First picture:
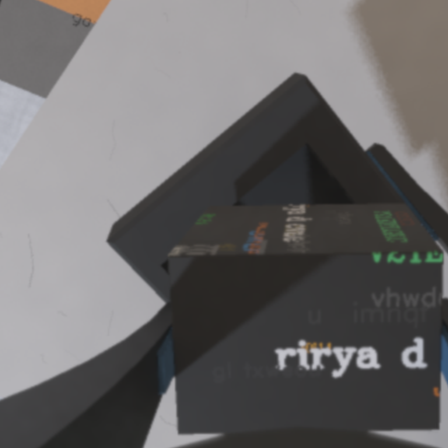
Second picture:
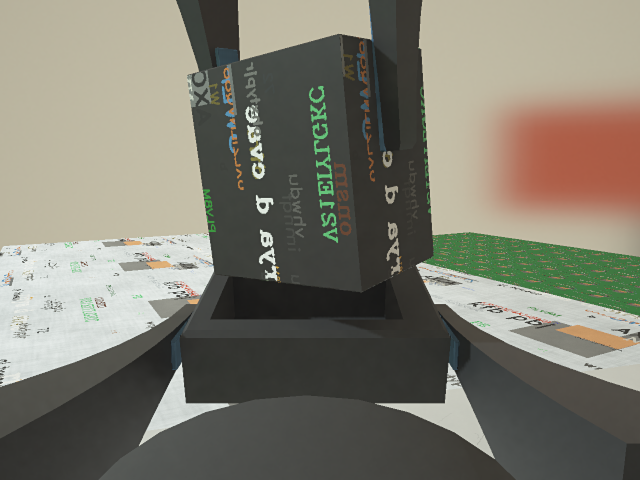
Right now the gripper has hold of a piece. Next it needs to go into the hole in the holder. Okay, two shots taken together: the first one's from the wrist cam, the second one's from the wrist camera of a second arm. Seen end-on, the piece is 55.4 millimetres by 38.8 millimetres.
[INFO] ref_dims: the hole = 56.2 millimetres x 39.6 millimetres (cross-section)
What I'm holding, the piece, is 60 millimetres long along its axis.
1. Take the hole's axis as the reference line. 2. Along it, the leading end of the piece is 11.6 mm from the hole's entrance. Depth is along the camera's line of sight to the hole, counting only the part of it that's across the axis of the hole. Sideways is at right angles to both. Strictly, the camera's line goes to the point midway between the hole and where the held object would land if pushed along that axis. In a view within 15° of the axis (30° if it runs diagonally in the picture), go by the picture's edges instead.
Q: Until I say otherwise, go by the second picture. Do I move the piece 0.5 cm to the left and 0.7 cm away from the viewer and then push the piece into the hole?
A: Not yet. Swing the piece's tail end 6 deg to the right and 8 deg toward the viewer, pivoting on its leading end. Twist it 38 deg anticlockwise, as seen from its tail end. Then make that move, and guide it straight in.
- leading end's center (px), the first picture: (308, 271)
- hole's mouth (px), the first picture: (276, 252)
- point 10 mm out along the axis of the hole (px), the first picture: (280, 262)
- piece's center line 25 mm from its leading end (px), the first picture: (308, 296)
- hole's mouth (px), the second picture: (308, 291)
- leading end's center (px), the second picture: (322, 266)
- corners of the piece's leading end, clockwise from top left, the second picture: (214, 274), (296, 248), (433, 256), (361, 292)
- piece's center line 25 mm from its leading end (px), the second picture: (314, 184)
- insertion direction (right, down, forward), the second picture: [0.00, 0.95, 0.32]
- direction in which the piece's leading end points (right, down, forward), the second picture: [0.10, 0.98, 0.18]
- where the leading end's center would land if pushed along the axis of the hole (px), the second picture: (322, 300)
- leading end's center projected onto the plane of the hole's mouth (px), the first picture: (302, 259)
